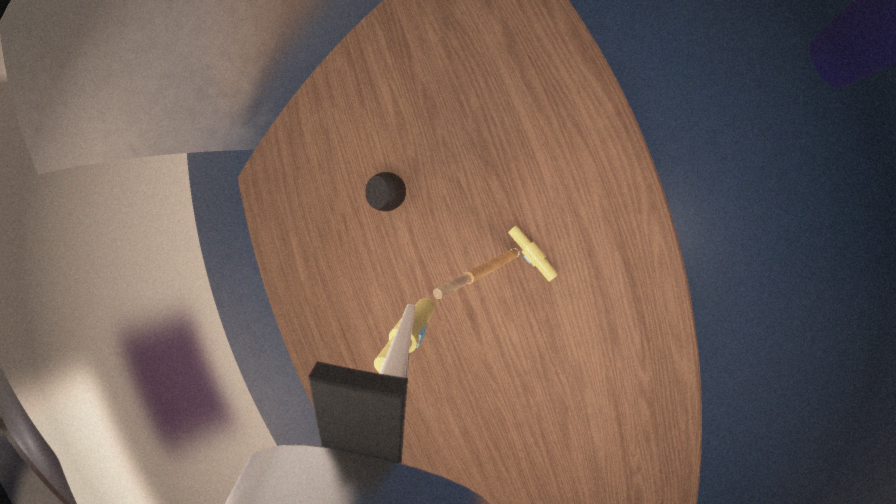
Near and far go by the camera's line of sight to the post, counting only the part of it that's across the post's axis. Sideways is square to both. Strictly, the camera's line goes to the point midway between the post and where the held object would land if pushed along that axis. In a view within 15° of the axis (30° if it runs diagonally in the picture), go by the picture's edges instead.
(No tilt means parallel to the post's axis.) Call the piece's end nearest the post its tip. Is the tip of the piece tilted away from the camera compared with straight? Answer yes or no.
yes

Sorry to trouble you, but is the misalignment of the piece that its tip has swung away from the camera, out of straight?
Yes

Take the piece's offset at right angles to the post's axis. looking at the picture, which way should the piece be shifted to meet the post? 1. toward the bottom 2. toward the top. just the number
2

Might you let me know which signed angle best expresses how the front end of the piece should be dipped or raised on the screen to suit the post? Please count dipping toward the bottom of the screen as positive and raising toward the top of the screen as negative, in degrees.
+14°
